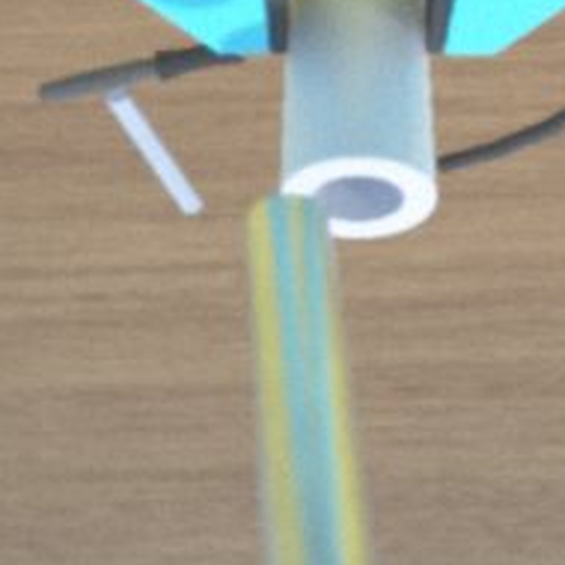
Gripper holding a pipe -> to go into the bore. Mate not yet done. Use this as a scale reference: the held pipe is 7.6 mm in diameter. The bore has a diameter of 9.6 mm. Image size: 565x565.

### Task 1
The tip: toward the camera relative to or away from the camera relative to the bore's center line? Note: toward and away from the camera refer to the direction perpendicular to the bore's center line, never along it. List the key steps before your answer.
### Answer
Tip at (287, 222), bore at (358, 199)
Gap along the axis ≈ 8.2 mm
Pushed straight in, it lands at (290, 143)
Its miss has a component of 55.6 px toward the camera
Scale that way ≈ 5.41 px/mm
Offset = 55.6 / 5.41 = 10.3 mm
So: Toward
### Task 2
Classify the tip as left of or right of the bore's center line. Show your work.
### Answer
Tip at (287, 222), bore at (358, 199)
Gap along the axis ≈ 8.2 mm
Pushed straight in, it lands at (290, 143)
Its miss has a component of 67.9 px left
Scale that way ≈ 10.35 px/mm
Offset = 67.9 / 10.35 = 6.6 mm
So: Left
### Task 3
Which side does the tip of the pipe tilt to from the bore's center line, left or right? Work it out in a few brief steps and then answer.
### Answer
Tip at (287, 222)
20 mm back along its center line: (306, 423)
If it were straight, that would be at (279, 453)
The difference has a component of 27.4 px right
At about 13.14 px/mm, that's 27.4 / 13.14 = 2.1 mm
Its tail end leans asin(2.1 / 20) = 6° that way, so its tip points left
So: Left
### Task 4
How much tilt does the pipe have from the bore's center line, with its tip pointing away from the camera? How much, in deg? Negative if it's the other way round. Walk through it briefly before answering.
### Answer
If it were straight, the pipe would be seen about 61° from end-on
It's seen about 48° from end-on
Its tail end leans 61 - 48 = 13° toward the camera, so its tip points away from the camera
So: 13
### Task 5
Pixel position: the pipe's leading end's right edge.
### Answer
(330, 219)
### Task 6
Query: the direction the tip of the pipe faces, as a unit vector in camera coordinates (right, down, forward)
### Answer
[-0.11, -0.58, 0.80]
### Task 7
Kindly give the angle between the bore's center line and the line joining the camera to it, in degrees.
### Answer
60°
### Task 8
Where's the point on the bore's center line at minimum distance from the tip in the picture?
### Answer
(358, 275)
